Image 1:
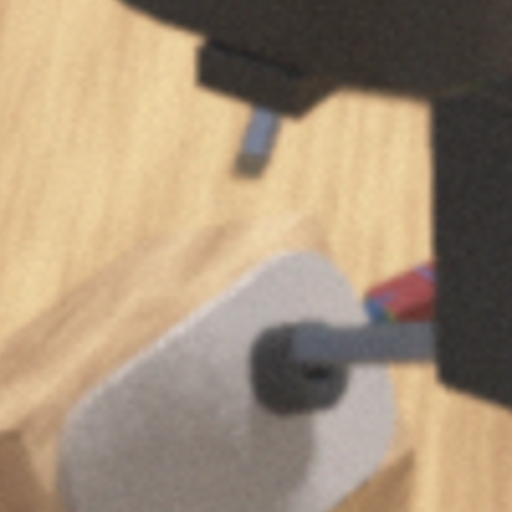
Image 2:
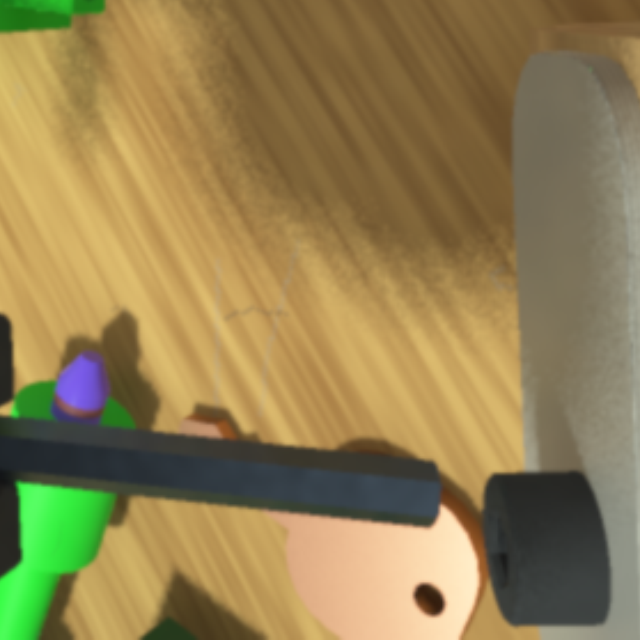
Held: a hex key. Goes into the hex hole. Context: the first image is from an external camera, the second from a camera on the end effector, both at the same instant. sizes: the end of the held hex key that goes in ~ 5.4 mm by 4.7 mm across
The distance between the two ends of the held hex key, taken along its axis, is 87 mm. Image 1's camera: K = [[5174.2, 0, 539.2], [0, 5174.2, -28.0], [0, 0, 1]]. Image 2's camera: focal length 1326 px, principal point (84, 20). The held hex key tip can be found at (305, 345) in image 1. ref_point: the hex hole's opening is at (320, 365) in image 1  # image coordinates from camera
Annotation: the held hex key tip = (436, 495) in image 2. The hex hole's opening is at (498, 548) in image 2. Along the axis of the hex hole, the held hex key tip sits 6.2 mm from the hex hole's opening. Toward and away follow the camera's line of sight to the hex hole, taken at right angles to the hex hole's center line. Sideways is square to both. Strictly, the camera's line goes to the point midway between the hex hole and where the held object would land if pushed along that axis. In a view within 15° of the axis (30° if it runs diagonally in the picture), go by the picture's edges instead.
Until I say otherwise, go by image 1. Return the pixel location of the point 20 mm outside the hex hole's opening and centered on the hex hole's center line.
(429, 350)
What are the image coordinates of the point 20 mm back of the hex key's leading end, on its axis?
(408, 344)
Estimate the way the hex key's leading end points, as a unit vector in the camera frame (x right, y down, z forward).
[-0.69, 0.06, 0.72]
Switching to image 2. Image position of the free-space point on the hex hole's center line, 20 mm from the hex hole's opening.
(265, 552)
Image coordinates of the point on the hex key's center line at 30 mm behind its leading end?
(74, 455)
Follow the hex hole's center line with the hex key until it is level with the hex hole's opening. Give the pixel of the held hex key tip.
(513, 493)
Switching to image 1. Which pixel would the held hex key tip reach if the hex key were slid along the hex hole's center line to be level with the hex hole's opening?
(272, 350)
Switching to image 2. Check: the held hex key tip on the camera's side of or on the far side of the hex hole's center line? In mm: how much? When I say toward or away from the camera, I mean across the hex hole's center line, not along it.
Camera's side, 8.0 mm
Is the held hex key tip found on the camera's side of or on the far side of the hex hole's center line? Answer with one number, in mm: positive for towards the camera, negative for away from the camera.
8.0
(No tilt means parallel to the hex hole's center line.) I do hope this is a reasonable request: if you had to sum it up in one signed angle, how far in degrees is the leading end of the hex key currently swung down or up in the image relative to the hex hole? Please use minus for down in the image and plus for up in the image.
-7°
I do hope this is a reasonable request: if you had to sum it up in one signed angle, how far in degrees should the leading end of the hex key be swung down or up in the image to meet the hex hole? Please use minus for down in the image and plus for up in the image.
+7°
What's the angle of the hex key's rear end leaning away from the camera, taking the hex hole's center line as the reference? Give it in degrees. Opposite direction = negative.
0
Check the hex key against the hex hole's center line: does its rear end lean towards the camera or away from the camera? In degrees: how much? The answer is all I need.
0 degrees
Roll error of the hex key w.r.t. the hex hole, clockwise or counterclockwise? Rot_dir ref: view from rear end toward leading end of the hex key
Counterclockwise
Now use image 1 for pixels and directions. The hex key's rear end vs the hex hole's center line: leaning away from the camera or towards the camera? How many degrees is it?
Towards, 5 degrees
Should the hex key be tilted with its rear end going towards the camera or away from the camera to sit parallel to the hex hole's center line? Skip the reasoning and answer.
Away
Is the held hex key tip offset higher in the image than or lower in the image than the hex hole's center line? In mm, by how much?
Higher, 2.9 mm
